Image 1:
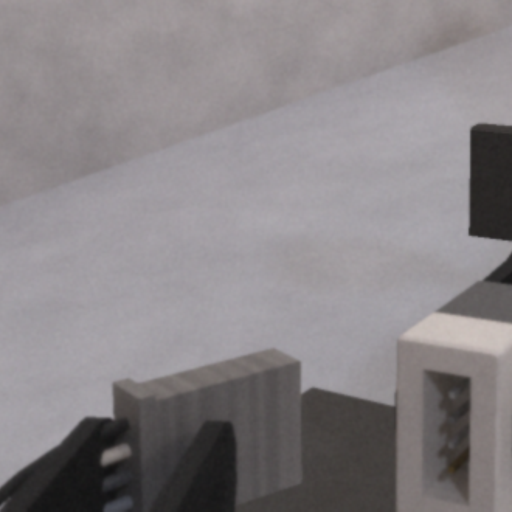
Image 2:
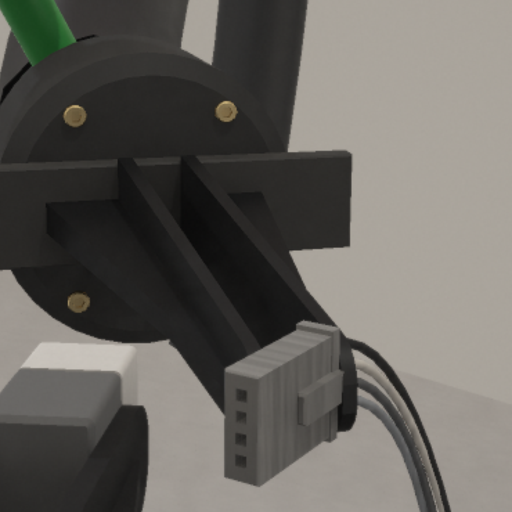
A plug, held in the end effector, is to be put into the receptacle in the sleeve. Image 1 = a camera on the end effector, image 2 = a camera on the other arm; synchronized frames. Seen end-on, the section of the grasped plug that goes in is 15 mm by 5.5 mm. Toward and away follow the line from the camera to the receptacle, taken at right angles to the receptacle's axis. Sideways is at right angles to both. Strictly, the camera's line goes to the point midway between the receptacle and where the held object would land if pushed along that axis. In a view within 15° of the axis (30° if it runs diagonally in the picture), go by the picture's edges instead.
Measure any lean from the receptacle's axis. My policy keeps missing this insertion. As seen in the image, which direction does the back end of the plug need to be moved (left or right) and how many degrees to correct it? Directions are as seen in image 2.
Left, 24.4 degrees
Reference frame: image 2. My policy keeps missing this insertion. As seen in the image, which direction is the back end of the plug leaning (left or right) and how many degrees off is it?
Right, 24.4 degrees
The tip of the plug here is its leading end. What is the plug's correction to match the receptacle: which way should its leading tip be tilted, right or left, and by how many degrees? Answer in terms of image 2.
Right, 24.4 degrees
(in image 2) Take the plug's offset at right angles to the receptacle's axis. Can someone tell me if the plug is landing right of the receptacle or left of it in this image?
It's landing right of it.
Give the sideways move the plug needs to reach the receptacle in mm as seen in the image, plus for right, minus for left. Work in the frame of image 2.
-18.0 mm
